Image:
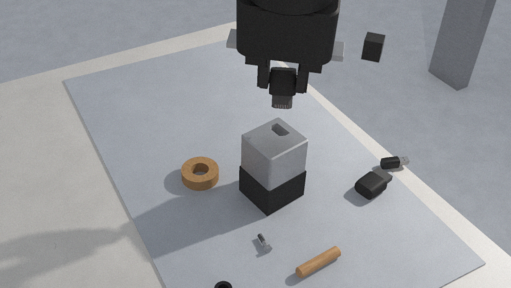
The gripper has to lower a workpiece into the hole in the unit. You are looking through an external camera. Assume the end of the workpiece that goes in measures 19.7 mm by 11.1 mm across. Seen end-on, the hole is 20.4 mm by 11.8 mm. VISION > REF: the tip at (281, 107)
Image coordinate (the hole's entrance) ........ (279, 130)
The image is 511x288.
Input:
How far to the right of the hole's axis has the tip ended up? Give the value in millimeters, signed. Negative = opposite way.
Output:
+1
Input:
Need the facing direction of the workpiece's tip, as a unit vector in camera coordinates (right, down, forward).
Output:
[-0.03, 0.95, 0.32]
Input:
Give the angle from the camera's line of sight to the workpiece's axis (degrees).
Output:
75 degrees
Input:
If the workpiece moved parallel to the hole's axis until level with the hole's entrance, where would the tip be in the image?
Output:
(280, 129)
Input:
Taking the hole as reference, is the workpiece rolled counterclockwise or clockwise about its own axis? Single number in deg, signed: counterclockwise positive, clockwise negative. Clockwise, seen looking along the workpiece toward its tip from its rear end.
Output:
+42
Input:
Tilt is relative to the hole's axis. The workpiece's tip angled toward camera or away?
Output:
toward
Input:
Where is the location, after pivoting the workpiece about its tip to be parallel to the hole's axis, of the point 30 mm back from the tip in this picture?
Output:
(283, 81)
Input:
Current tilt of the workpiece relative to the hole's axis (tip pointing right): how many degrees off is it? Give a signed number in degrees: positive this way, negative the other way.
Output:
+1
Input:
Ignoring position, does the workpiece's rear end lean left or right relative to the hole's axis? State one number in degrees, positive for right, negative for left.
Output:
-1
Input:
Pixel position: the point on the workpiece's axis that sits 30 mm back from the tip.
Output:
(283, 77)
